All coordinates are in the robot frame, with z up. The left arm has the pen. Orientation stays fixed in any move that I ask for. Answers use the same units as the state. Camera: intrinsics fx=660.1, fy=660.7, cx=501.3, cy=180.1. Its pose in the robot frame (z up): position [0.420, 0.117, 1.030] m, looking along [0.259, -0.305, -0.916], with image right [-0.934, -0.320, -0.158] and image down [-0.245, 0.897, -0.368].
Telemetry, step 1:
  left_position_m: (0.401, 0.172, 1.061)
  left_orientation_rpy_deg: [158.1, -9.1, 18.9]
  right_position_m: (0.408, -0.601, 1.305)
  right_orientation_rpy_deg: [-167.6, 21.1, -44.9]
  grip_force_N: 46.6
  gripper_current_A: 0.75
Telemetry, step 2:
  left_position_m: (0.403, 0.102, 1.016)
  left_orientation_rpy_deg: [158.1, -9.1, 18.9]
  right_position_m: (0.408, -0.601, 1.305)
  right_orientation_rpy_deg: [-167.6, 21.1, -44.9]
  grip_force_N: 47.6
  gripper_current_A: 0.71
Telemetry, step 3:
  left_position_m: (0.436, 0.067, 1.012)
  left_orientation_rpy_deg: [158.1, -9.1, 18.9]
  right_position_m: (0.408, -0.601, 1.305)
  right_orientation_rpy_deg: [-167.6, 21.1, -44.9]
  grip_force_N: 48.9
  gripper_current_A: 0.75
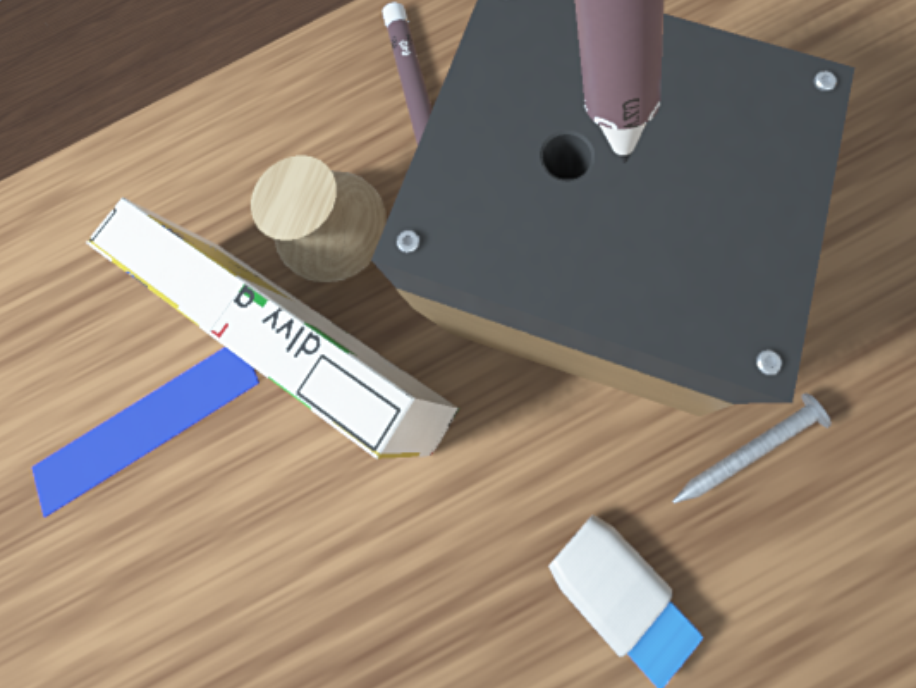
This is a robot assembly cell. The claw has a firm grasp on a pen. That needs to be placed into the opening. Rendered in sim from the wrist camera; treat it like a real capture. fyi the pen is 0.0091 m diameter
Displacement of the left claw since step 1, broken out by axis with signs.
(0.035, -0.105, -0.049)

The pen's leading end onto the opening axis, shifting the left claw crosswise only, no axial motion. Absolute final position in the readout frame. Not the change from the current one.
(0.444, 0.054, 1.013)

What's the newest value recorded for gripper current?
0.75 A
